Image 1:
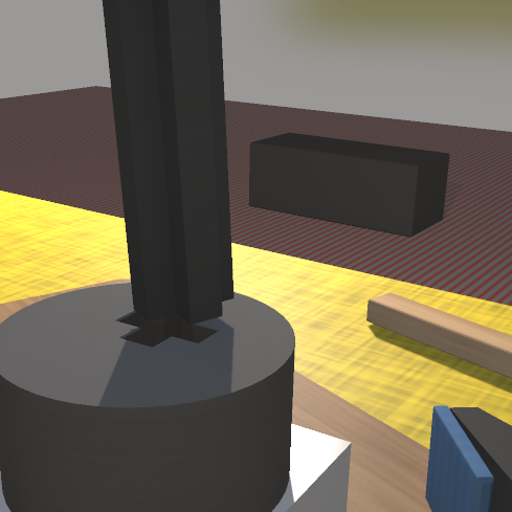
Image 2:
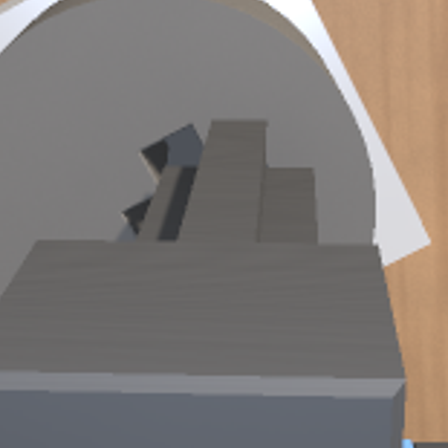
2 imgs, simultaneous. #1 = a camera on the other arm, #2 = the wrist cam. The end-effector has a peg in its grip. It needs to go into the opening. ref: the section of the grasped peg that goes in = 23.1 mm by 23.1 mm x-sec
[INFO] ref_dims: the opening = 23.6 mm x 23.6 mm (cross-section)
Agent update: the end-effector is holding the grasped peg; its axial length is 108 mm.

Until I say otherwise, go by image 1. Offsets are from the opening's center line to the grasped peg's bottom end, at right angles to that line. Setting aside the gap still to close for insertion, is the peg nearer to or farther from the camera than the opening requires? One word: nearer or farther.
farther

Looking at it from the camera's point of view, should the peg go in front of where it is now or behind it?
front

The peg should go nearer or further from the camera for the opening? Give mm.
Nearer, 4.9 mm.

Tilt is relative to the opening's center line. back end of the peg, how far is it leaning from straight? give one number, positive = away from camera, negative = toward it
-2°

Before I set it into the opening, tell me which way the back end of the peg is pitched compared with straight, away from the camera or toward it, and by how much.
Toward the camera by 2°

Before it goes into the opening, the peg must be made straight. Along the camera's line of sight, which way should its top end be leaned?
Away from the camera

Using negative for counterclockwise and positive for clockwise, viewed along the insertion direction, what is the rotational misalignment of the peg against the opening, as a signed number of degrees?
+28°

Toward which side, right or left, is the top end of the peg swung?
left

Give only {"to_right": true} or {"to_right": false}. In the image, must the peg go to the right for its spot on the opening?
{"to_right": false}

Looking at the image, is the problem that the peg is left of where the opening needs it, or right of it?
It's right of it.

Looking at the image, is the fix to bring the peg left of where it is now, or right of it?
The fix is to bring it left.
